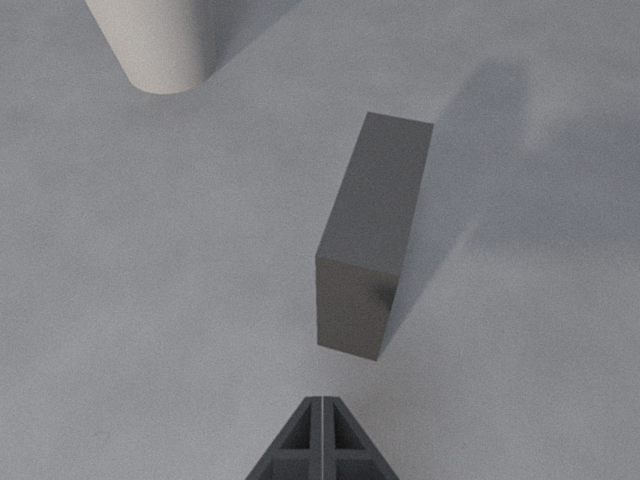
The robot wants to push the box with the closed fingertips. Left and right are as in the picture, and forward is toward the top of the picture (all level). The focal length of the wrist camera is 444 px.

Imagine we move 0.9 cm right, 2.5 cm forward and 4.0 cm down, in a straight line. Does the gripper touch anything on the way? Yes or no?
No
